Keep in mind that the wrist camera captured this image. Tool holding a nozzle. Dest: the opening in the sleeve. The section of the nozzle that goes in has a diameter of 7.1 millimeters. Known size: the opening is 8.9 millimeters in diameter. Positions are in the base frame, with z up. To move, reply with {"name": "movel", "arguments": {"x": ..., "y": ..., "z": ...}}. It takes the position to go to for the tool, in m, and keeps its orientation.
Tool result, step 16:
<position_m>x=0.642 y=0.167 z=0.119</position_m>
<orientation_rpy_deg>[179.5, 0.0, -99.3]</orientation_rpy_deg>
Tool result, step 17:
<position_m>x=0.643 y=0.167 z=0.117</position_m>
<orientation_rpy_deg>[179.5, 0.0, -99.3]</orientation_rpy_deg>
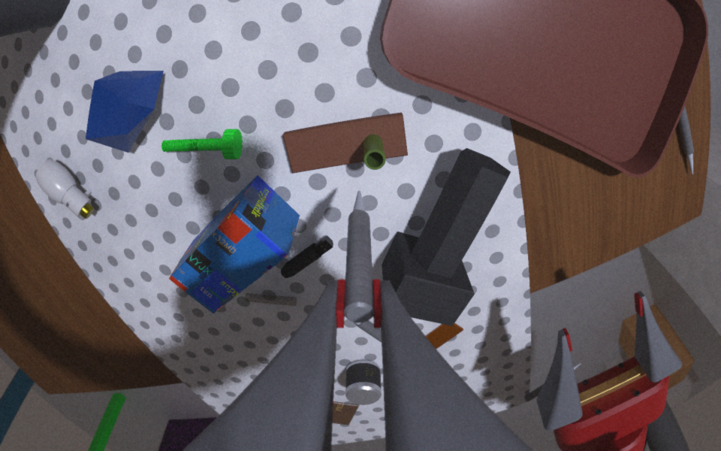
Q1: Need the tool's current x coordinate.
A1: 0.643
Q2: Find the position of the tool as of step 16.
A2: x=0.642 y=0.167 z=0.119
